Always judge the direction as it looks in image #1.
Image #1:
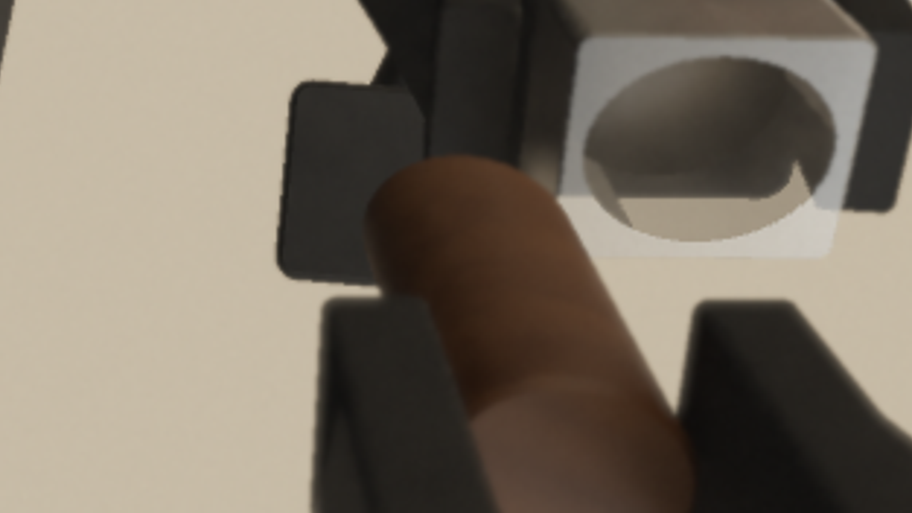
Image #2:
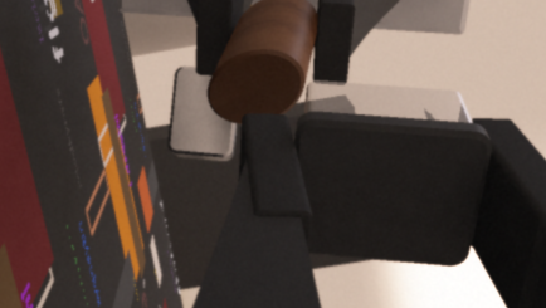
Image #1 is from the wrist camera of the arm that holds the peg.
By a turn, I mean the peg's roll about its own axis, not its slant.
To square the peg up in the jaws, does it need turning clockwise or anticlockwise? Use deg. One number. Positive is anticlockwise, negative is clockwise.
+30
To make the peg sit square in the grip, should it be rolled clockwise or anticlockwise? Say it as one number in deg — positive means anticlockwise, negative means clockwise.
+30
